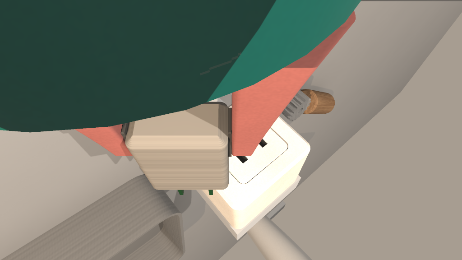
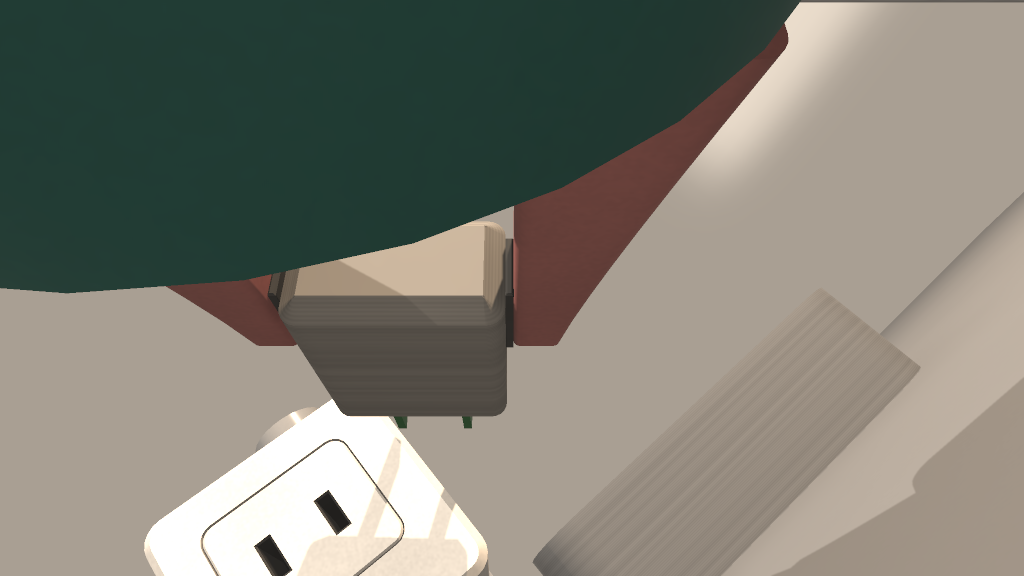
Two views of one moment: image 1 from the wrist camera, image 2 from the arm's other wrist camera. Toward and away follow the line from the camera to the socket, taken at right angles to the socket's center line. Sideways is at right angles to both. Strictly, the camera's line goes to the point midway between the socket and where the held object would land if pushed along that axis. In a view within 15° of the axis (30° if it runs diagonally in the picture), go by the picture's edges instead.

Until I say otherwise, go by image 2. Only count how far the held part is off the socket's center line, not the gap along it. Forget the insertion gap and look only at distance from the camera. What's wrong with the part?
Too far from the camera.
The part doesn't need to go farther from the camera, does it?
No, it doesn't.
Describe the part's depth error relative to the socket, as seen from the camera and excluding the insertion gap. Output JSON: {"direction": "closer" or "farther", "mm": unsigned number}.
{"direction": "farther", "mm": 4.7}
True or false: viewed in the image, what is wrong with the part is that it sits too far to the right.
True
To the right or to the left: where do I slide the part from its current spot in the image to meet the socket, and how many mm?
To the left, 32.1 mm
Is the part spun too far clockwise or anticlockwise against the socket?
clockwise
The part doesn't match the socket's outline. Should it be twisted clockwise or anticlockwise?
anticlockwise
